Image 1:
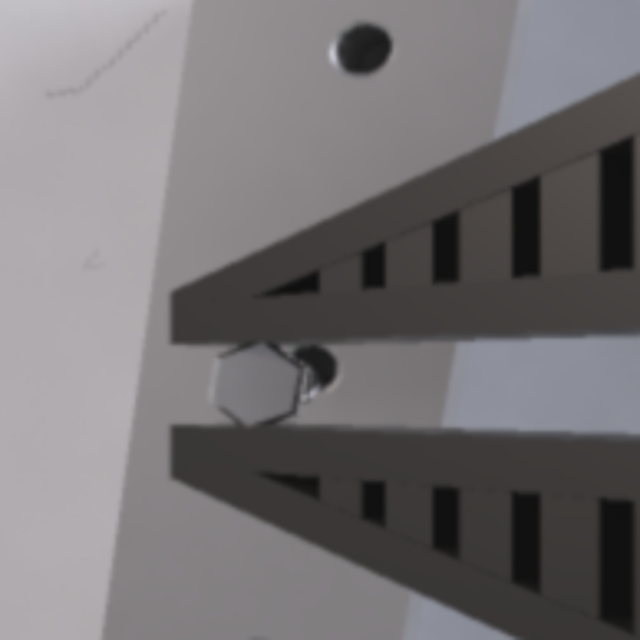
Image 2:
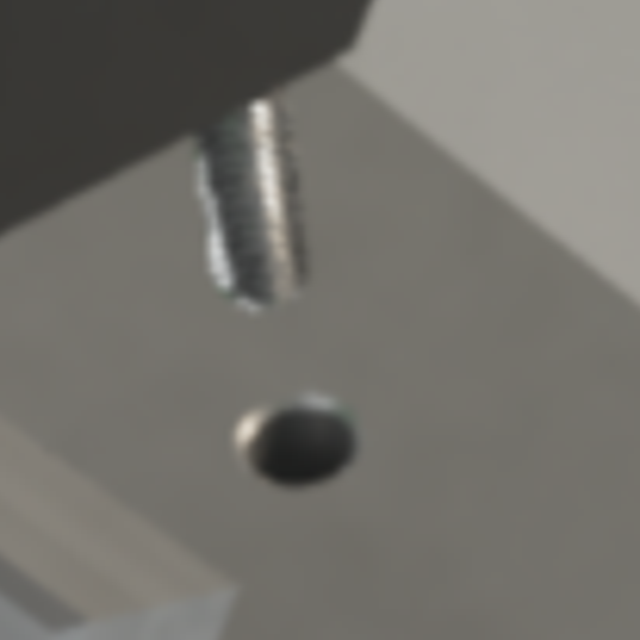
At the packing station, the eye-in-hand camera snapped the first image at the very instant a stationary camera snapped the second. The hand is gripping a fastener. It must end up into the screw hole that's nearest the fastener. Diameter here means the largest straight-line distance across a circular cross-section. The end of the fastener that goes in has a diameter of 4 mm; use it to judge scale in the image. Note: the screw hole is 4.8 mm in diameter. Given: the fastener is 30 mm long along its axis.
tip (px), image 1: (295, 384)
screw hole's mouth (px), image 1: (310, 369)
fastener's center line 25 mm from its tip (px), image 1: (263, 384)
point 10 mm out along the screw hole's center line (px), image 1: (292, 378)
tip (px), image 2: (262, 274)
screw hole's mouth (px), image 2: (300, 440)
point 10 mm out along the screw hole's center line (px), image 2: (274, 273)
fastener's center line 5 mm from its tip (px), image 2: (251, 197)
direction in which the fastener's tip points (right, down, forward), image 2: [0.00, 0.65, 0.76]
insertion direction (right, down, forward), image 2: [0.03, 0.73, 0.68]
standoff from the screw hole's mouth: 10 mm
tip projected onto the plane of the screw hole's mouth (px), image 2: (287, 436)
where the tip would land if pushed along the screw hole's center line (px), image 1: (312, 375)
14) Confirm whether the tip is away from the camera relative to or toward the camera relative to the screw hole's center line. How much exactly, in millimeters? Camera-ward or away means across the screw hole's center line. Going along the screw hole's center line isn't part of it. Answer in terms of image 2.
0 mm
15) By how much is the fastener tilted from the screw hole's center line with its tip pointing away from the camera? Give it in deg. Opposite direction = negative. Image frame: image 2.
7
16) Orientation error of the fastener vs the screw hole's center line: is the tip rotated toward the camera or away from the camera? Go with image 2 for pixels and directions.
away
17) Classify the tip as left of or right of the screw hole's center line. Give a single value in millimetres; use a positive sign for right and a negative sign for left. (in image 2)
0
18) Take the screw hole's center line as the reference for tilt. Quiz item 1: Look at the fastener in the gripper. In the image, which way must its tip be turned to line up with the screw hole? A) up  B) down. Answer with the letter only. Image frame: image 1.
A
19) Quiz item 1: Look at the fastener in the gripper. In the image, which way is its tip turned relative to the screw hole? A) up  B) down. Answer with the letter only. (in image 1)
B
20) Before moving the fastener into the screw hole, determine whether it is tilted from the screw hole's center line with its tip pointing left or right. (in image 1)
left
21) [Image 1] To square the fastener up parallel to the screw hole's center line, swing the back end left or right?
left
